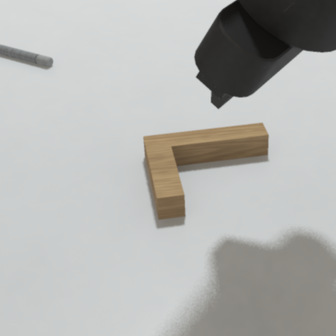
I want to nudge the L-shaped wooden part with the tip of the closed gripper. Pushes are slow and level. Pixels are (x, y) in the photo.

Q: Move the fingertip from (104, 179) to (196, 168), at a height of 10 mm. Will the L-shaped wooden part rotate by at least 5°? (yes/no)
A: yes
